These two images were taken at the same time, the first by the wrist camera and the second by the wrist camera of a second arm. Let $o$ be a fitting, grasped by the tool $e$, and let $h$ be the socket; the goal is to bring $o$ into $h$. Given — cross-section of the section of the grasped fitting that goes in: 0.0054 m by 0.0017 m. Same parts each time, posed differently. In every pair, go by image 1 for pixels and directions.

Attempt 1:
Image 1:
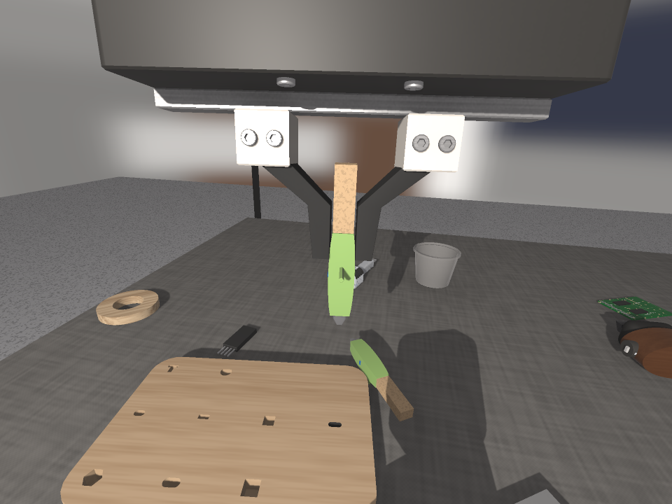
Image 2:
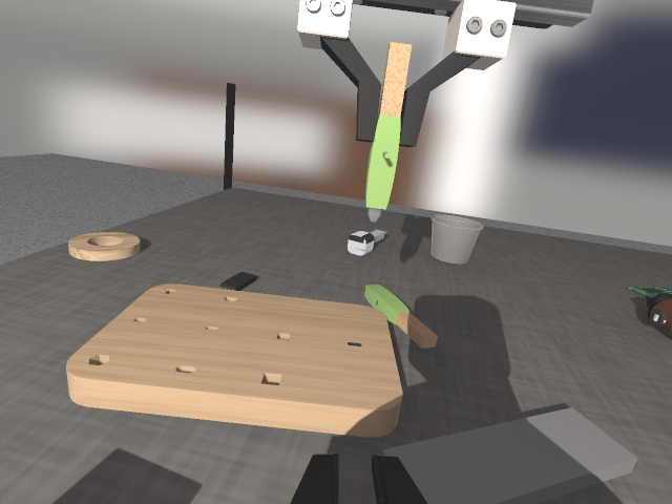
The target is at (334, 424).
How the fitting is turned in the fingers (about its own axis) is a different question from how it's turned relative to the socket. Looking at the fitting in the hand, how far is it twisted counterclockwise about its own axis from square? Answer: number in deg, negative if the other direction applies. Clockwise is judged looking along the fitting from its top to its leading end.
0
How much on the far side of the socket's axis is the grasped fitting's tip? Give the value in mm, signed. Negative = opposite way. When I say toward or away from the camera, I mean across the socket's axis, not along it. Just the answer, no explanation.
0

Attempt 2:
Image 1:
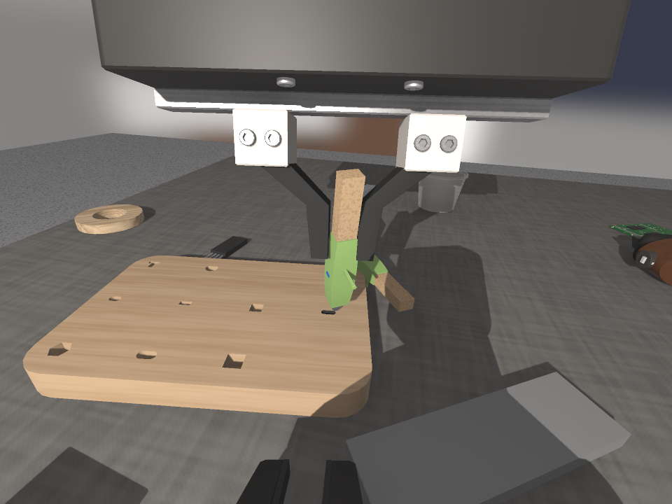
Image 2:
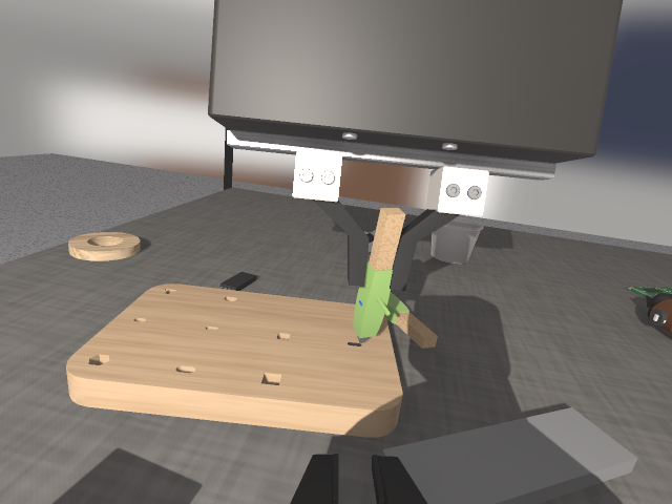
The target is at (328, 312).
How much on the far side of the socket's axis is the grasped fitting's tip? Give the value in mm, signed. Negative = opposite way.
0

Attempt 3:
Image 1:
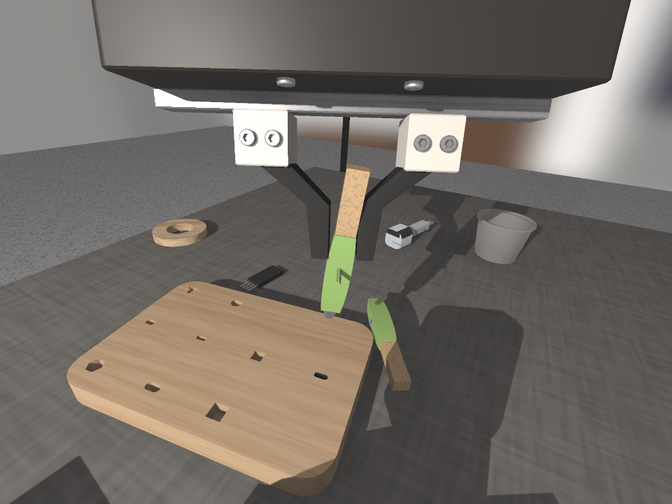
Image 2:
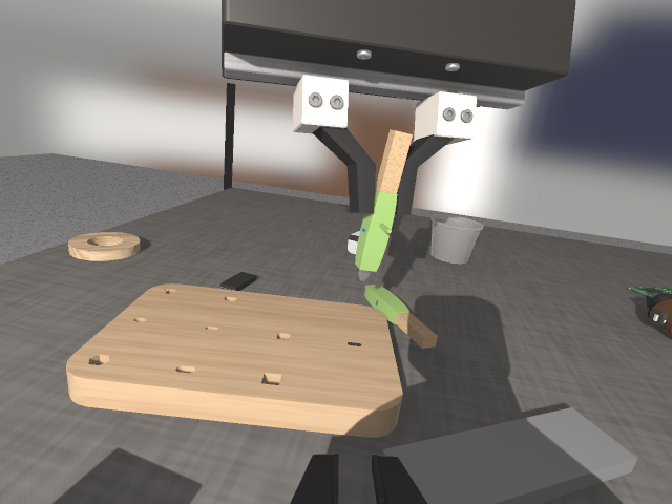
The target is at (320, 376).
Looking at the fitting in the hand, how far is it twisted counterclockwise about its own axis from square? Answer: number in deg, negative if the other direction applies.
0
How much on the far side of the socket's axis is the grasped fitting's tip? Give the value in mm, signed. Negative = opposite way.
7

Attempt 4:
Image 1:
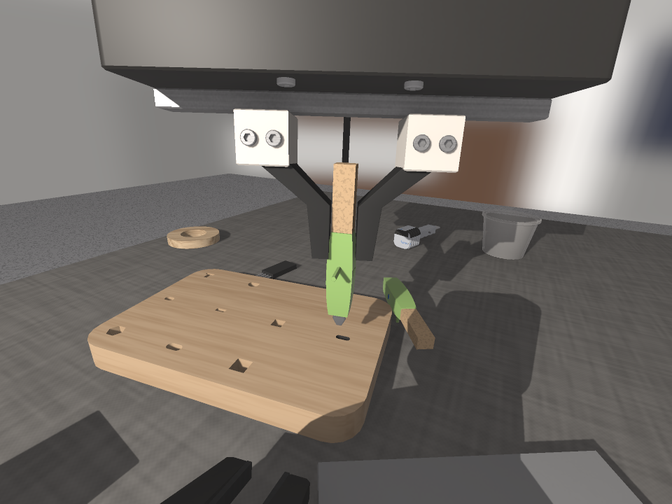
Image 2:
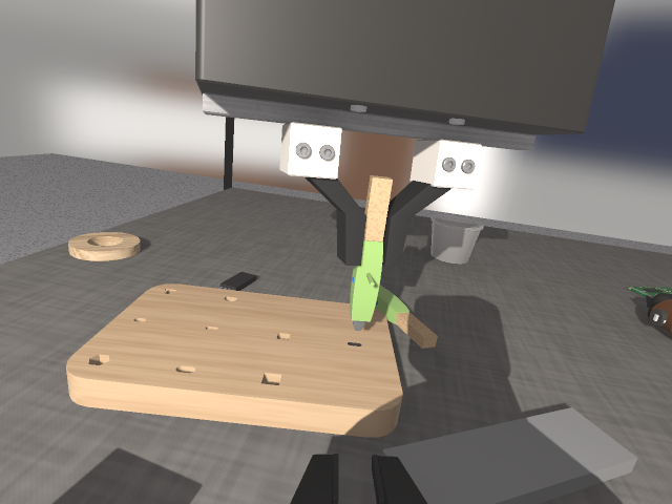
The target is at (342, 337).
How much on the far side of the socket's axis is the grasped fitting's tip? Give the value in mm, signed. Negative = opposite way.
-6

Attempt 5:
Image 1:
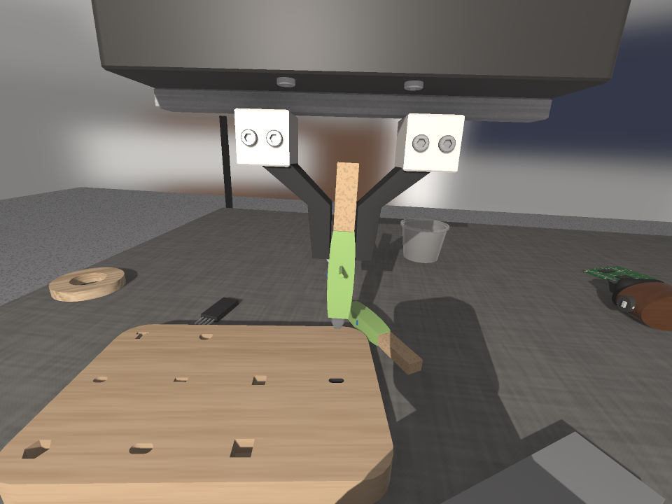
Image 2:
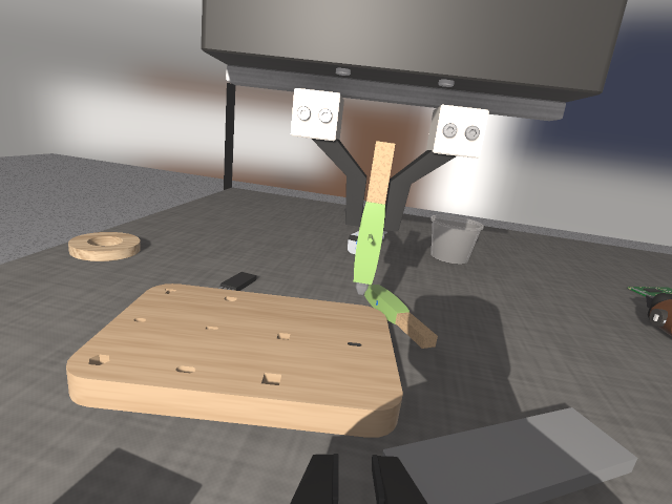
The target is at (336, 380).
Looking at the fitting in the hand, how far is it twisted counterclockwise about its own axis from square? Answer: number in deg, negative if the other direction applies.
0
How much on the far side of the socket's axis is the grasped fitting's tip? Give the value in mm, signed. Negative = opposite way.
3

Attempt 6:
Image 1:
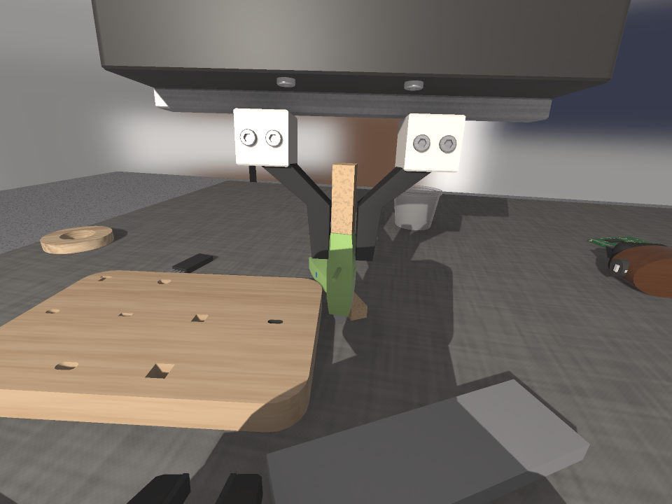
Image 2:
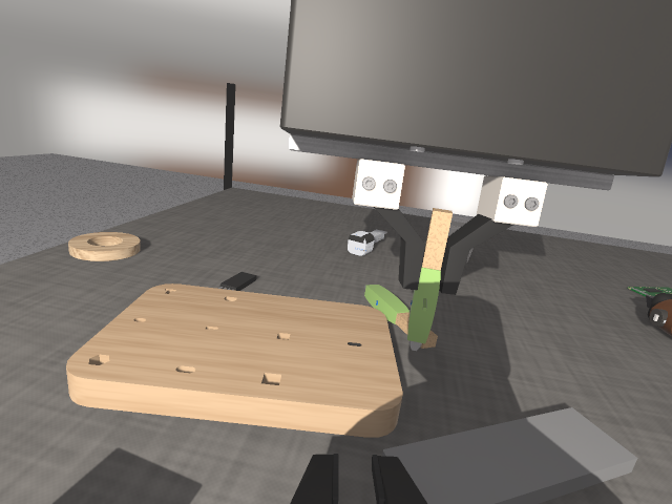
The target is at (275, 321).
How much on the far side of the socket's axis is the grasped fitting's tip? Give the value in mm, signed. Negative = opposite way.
-3
